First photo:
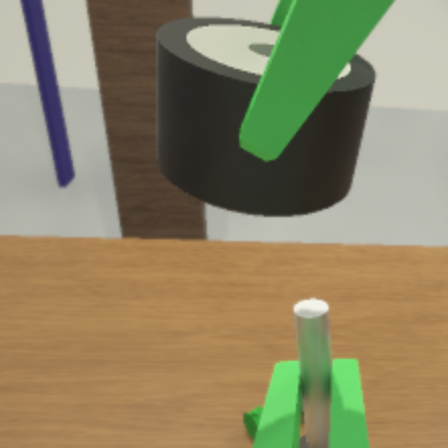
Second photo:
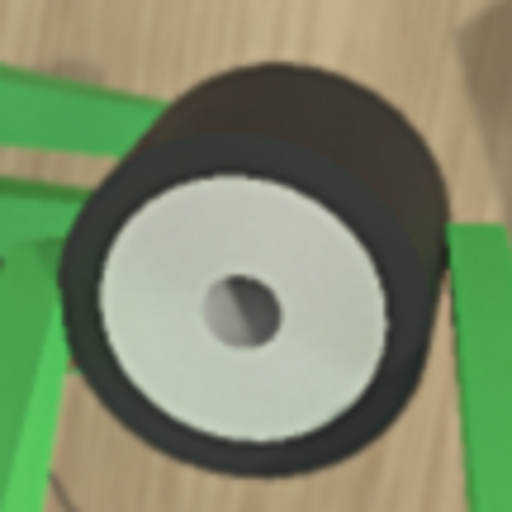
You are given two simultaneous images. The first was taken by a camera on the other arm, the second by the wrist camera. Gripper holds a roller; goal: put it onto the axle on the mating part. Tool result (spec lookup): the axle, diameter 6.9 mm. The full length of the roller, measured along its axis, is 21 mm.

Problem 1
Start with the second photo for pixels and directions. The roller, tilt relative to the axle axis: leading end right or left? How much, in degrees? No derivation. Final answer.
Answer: right, 8 degrees

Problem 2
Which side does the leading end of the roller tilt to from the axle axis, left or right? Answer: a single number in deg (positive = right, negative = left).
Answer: 8

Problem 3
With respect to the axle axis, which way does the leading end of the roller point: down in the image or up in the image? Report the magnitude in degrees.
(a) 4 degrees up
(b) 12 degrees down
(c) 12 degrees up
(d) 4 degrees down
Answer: c

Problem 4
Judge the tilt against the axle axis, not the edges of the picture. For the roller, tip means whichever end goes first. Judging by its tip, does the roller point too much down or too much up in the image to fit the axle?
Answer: up

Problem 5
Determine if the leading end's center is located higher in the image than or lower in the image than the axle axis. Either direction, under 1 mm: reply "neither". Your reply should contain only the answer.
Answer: higher

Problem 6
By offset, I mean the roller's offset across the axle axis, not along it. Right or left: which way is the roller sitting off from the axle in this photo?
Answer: right

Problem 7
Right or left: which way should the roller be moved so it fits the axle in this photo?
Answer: left
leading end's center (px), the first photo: (257, 169)
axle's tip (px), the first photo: (311, 308)
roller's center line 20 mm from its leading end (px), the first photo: (271, 54)
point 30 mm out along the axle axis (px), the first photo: (299, 163)
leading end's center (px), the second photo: (289, 216)
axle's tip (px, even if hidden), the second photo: (289, 227)
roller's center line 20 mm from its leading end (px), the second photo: (243, 309)
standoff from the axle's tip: 28.8 mm
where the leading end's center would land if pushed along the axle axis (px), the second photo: (305, 169)
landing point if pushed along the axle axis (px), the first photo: (274, 306)

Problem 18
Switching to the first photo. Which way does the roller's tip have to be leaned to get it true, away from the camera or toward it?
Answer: Toward

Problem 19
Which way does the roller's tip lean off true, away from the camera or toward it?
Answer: Away

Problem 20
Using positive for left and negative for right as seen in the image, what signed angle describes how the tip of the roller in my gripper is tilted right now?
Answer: 12°

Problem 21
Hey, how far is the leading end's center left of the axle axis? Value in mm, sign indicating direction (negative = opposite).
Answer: 7.3

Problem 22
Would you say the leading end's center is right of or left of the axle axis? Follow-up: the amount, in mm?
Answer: left, 7.3 mm
